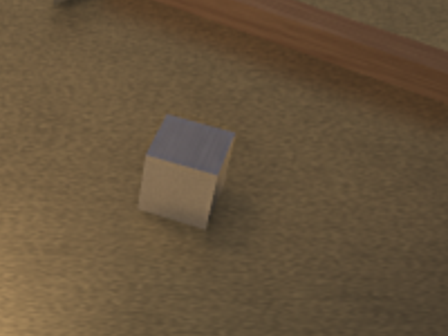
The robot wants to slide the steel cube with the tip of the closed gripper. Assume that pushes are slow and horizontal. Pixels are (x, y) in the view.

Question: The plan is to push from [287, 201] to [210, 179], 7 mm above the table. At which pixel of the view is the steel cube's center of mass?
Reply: [186, 171]

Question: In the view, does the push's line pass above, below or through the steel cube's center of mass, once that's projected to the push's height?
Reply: Above it

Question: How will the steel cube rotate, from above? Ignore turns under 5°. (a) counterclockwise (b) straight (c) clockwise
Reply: a
